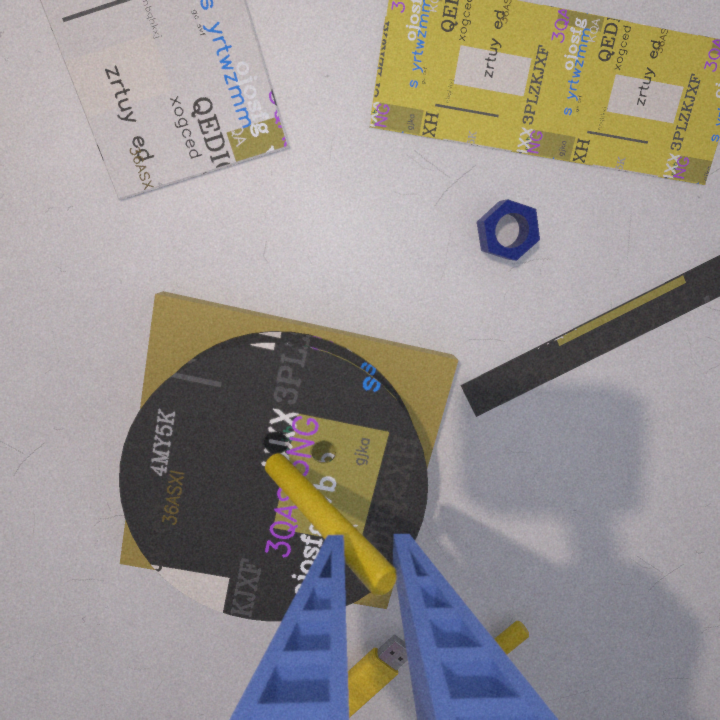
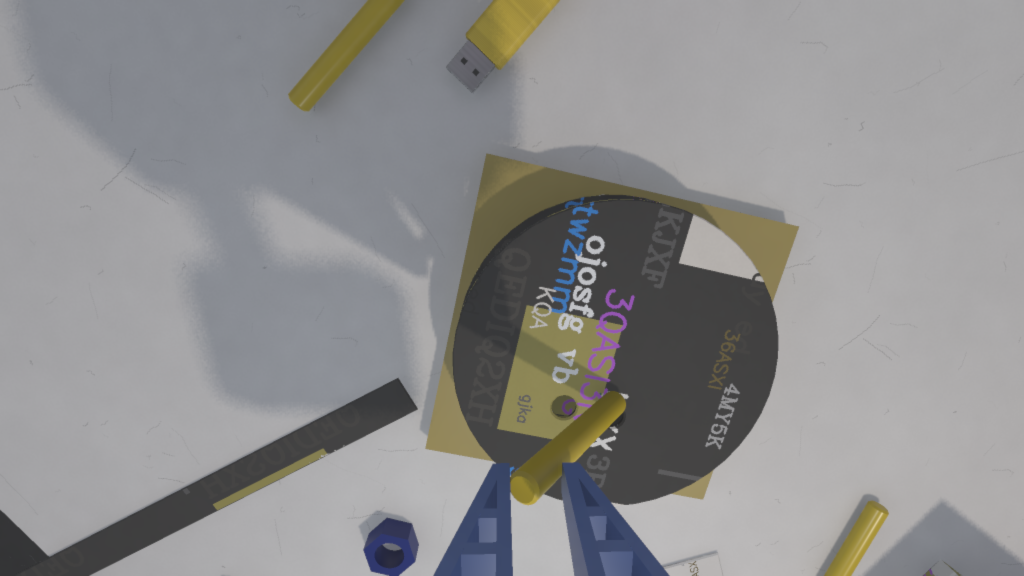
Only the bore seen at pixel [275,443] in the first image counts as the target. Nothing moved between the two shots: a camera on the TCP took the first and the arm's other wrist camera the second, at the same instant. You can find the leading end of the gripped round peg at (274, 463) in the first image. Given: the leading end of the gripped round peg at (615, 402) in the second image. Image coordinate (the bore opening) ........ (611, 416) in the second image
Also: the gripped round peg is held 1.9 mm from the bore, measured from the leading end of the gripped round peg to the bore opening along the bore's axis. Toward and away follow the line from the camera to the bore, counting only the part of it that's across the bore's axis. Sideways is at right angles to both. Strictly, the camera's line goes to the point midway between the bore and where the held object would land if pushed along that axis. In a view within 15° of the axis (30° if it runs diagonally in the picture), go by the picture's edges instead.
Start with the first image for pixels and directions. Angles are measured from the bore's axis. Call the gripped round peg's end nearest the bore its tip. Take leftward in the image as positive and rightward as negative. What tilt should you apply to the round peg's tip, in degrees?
-32°
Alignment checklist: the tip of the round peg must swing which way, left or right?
right
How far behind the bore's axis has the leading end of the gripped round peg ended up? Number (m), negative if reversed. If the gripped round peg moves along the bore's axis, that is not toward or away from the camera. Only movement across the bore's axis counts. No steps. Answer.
0.0064
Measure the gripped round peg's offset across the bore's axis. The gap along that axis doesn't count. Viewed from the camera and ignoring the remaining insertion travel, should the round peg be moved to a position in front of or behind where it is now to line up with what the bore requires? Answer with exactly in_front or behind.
in_front
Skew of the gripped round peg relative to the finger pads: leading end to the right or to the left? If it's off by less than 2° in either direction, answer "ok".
left
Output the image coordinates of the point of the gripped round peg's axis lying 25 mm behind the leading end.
(308, 499)
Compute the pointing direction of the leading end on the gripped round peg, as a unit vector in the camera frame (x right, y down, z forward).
[-0.55, -0.30, 0.78]
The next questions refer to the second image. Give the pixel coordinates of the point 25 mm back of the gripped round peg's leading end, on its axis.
(587, 428)
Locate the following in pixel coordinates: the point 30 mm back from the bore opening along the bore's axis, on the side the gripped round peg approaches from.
(632, 466)
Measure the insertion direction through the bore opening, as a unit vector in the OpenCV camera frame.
[-0.03, -0.24, 0.97]
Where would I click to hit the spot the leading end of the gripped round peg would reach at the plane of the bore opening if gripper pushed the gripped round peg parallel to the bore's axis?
(613, 399)
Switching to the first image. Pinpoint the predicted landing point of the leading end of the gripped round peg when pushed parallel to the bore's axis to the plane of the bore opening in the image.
(275, 460)
